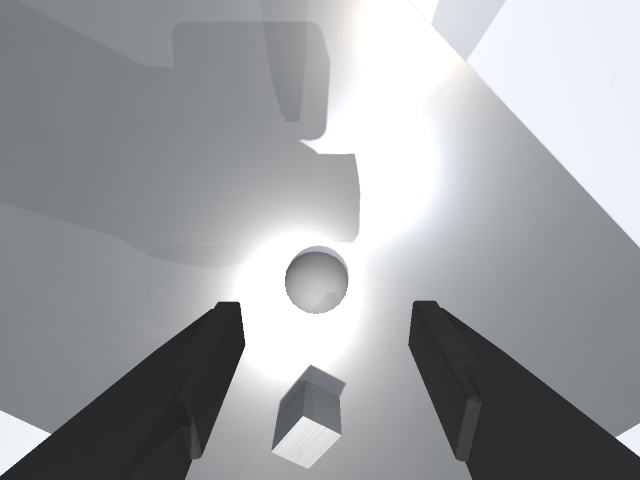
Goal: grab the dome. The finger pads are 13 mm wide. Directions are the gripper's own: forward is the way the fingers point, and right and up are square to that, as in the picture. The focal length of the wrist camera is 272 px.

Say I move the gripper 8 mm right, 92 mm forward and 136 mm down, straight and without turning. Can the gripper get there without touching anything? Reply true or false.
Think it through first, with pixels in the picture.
Path of the gripper's tip: (326, 323) to (337, 397)
Height above the table: 86 mm to -6 mm
After 132 mm, a finger hits the steel block at (298, 420).
Answer: false

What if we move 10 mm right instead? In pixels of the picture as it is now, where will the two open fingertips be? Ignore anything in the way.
(276, 324) and (443, 323)

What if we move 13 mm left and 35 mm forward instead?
(234, 271) and (351, 270)

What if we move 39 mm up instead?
(225, 187) and (425, 184)

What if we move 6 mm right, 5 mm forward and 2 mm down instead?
(268, 319) and (424, 318)
